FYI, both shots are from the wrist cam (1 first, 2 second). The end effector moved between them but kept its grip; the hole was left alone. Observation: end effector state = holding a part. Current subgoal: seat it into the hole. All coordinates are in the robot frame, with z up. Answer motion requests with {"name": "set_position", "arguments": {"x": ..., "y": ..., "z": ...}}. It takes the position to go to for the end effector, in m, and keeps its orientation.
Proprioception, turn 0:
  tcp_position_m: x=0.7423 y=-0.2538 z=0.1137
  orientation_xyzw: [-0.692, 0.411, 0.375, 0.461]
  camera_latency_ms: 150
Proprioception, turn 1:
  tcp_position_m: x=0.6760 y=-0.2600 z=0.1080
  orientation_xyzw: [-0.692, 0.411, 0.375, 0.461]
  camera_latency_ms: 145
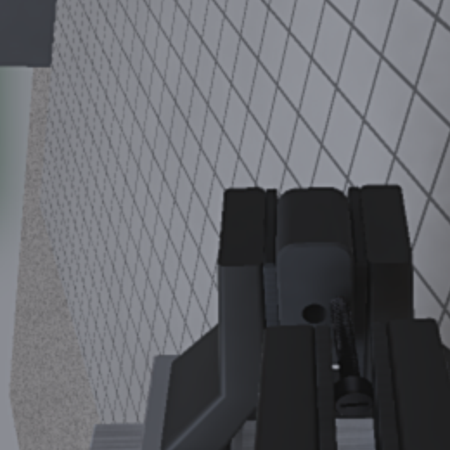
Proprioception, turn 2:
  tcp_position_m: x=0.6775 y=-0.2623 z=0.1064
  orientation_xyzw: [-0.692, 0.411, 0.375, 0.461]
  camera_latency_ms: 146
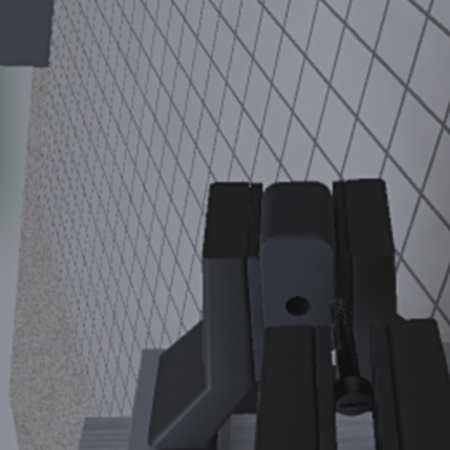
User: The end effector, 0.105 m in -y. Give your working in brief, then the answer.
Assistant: Now at x=0.6775 y=-0.2623 z=0.1064
Move by x=0.0000 y=-0.1050 z=0.0000
x: 0.6775 + 0.0000 = 0.6775
y: -0.2623 - 0.1050 = -0.3673
z: 0.1064 + 0.0000 = 0.1064
So: {"name": "set_position", "arguments": {"x": 0.6775, "y": -0.3673, "z": 0.1064}}
